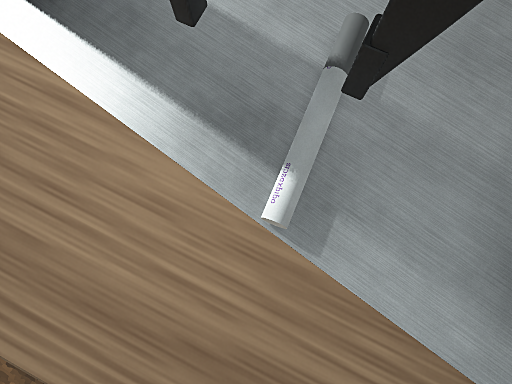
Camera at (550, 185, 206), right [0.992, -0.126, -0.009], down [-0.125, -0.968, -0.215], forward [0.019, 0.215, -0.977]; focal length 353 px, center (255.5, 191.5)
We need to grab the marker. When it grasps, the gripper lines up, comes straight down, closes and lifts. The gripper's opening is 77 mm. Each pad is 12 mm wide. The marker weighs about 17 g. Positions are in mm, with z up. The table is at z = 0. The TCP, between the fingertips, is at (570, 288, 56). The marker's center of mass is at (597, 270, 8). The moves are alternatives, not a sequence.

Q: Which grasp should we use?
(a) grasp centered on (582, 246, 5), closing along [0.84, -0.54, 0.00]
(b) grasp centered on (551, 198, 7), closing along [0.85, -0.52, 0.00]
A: (a)

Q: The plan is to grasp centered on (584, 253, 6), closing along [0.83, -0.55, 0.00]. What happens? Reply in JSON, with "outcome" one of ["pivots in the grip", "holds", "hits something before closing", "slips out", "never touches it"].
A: {"outcome": "holds"}

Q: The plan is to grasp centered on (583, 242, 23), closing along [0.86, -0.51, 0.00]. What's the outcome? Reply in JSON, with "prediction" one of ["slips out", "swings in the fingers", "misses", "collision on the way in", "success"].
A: {"prediction": "misses"}
